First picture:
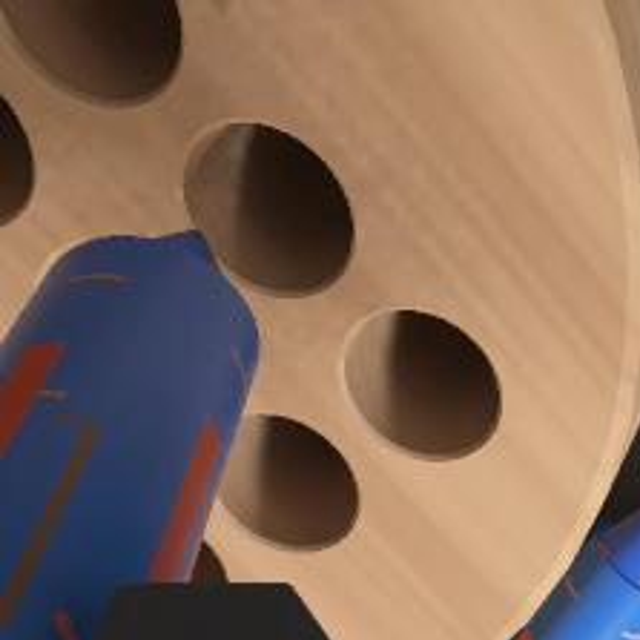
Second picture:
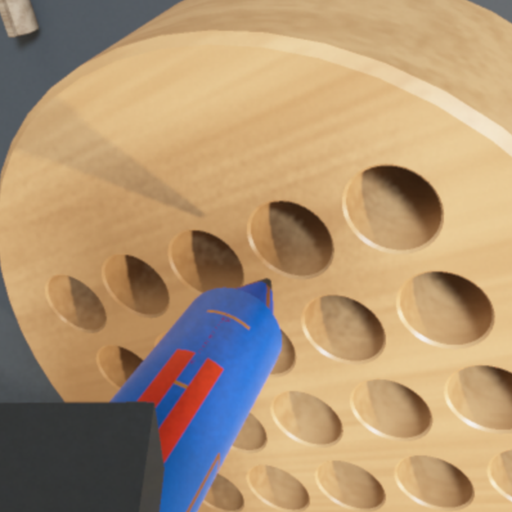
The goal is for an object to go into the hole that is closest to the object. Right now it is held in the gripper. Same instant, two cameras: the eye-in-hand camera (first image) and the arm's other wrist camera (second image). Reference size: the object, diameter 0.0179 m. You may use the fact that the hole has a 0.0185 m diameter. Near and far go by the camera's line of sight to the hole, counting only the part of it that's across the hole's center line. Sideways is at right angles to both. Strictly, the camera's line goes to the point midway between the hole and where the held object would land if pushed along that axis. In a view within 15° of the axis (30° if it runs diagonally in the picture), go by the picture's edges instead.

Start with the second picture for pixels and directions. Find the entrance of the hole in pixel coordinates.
(289, 241)

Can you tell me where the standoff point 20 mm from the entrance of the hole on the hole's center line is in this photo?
(249, 298)

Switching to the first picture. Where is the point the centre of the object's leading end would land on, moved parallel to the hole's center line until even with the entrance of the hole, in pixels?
(242, 210)

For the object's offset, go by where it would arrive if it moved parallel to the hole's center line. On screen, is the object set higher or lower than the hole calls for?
higher

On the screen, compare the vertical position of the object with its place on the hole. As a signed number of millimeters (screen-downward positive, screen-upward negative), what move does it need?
+1 mm

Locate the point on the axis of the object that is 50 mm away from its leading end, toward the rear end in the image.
(77, 492)

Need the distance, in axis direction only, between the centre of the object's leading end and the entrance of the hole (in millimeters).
11 mm

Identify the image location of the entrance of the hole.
(266, 211)

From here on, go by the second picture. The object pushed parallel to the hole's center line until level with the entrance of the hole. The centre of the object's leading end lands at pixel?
(289, 251)

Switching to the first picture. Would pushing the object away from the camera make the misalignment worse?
Yes

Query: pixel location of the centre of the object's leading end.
(195, 238)

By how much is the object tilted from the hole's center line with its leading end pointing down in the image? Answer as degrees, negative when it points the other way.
-12

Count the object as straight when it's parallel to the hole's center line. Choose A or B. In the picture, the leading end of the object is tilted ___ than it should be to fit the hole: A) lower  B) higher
B

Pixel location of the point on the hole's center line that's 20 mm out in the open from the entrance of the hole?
(182, 262)

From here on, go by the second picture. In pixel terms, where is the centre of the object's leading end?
(267, 282)

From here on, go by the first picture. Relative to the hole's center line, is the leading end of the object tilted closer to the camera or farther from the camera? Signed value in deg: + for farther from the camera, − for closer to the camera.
9

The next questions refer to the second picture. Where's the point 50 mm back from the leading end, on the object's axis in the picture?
(169, 428)

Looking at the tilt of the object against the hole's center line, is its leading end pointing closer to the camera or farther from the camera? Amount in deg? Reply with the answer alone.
Farther, 15°

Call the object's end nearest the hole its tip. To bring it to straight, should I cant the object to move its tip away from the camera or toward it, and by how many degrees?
Tip toward the camera, 15°
